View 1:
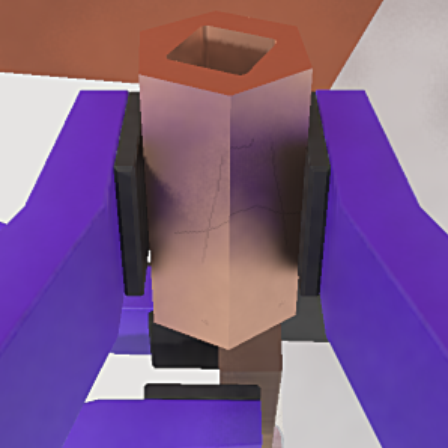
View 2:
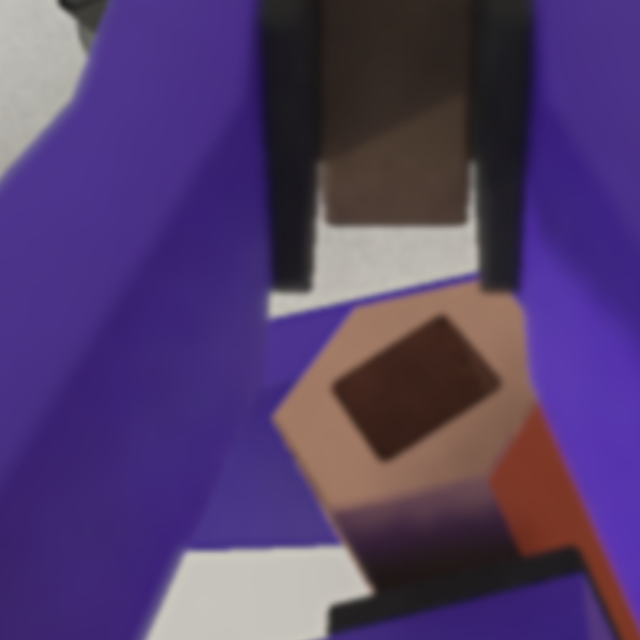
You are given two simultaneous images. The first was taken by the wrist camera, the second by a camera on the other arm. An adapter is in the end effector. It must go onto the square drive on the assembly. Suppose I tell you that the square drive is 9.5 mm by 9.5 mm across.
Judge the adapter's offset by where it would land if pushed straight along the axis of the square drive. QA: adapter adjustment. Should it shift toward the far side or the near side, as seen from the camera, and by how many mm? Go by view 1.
Near side, 1.1 mm
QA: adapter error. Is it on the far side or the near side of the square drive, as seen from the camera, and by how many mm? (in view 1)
Far side, 1.1 mm
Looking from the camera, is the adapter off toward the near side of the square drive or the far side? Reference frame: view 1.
Far side
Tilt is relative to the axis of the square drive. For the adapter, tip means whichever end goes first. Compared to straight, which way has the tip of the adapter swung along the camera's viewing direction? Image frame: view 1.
Toward the camera
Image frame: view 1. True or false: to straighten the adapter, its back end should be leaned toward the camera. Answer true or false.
true
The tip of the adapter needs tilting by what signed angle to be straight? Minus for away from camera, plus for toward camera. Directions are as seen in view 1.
-20°
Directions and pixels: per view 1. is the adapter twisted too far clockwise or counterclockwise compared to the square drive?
clockwise
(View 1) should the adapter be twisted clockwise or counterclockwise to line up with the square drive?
counterclockwise
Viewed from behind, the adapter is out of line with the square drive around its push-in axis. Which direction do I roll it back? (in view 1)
Counterclockwise
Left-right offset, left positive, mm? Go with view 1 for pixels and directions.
4.2 mm
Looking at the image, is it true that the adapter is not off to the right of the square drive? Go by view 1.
Yes
